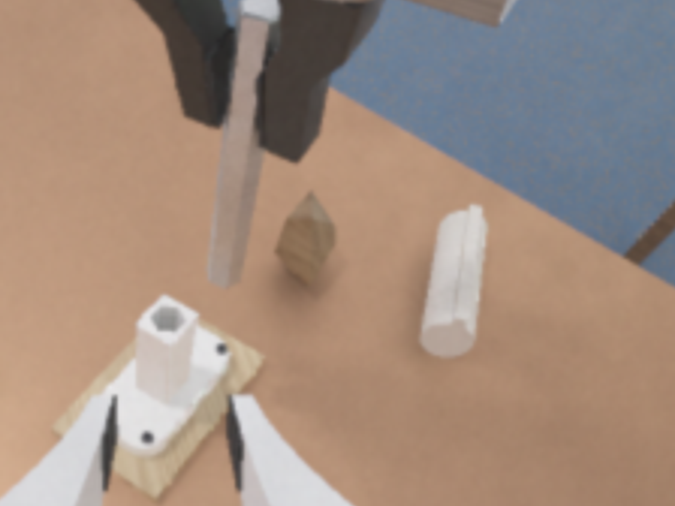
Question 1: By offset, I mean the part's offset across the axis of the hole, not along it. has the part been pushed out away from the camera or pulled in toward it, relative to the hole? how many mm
pushed out away from the camera, 12 mm

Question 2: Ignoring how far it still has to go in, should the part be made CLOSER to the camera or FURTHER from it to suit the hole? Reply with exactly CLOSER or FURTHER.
CLOSER

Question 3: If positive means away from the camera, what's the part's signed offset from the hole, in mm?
+12 mm

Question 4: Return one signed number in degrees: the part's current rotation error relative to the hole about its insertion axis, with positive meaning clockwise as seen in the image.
20

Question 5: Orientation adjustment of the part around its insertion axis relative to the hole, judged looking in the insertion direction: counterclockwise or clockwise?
counterclockwise

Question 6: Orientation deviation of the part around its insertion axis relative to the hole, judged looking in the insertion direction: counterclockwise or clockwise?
clockwise

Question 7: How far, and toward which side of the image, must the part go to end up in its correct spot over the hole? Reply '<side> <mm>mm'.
left 17mm

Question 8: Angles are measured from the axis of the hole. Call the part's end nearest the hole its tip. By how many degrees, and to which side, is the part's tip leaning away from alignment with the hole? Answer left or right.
2 degrees, right

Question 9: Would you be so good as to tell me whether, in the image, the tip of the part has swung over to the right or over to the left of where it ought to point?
It has swung 2° over to the right.
